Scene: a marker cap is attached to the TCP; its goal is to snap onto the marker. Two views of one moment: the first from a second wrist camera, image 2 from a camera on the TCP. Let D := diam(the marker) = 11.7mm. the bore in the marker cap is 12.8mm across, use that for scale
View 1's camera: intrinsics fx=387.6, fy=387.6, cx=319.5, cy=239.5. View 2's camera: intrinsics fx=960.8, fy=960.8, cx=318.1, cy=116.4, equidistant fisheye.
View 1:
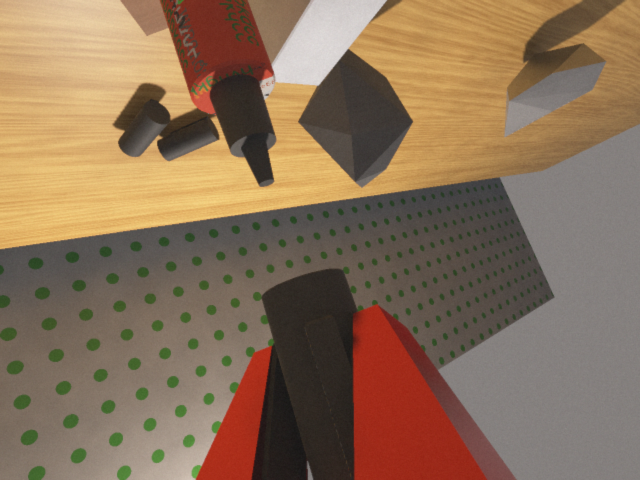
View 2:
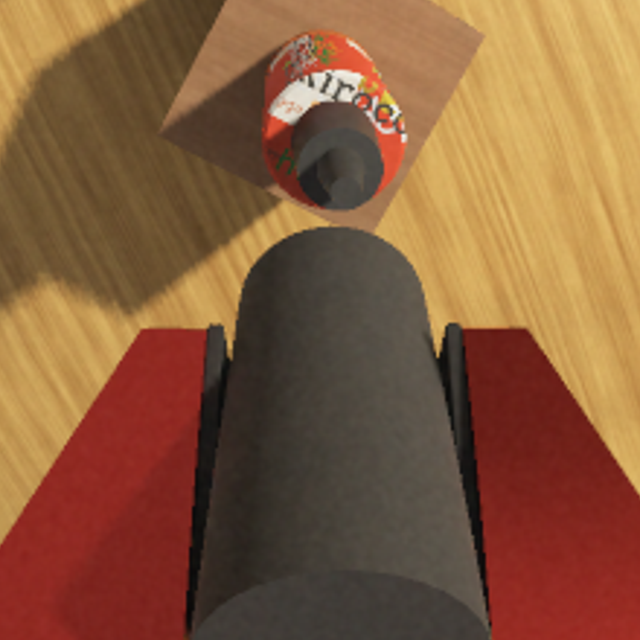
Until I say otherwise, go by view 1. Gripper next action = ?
Swing the marker cap's tail end 6.2° away from the camera, pivoting on its leading end. Move the marker cap 4.6 mm away from the camera. Then push it straight on.
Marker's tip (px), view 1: [266, 183]
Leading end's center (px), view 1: [302, 283]
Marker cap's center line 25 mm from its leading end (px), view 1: [345, 417]
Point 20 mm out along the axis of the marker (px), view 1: [296, 270]
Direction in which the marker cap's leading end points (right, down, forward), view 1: [-0.31, -0.91, 0.28]
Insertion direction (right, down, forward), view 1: [-0.33, -0.93, 0.17]
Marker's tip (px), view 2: [345, 192]
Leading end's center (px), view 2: [332, 308]
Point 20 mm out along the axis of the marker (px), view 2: [360, 255]
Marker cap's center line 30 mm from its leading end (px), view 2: [338, 540]
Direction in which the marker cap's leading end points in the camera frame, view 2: [0.00, -0.32, 0.95]
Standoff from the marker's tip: 23.4 mm
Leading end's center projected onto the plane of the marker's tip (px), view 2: [320, 224]
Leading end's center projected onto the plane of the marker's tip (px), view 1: [265, 175]
